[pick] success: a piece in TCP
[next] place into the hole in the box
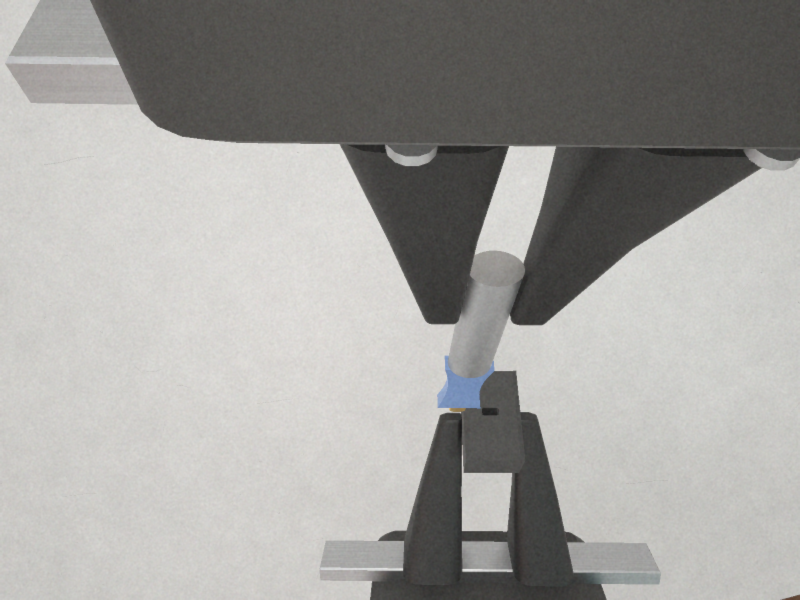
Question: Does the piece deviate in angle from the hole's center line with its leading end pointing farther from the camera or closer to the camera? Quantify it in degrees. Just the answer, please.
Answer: closer, 1 deg

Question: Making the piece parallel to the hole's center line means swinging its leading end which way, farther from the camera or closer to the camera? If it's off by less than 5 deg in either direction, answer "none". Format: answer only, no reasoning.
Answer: none

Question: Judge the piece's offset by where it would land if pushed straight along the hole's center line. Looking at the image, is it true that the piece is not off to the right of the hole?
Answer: Yes

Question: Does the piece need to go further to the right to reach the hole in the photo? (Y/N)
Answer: Y

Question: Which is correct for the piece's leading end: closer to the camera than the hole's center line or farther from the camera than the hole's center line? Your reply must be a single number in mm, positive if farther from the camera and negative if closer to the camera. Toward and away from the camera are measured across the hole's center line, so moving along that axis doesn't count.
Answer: -5

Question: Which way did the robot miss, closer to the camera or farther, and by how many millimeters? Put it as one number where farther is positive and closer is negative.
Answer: -5 mm

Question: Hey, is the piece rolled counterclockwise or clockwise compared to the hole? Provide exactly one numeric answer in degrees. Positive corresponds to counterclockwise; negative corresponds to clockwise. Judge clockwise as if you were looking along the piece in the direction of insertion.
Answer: 0

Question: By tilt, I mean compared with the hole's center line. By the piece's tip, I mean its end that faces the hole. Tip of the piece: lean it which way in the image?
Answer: Right

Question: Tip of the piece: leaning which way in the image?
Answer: Left

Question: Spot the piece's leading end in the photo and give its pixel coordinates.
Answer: [456, 409]

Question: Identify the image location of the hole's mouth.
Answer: [490, 411]

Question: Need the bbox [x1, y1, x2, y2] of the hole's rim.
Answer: [481, 407, 498, 415]

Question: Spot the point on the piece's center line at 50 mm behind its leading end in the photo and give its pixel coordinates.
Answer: [479, 326]

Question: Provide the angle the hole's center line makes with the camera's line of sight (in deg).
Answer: 21 deg

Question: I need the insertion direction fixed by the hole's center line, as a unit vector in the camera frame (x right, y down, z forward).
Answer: [0.06, 0.51, 0.86]

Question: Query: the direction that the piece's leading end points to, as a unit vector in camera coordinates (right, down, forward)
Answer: [-0.01, 0.52, 0.86]

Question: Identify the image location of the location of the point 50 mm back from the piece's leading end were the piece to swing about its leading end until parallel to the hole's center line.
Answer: [464, 328]

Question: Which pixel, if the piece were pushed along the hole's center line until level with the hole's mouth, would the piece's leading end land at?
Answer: [455, 421]
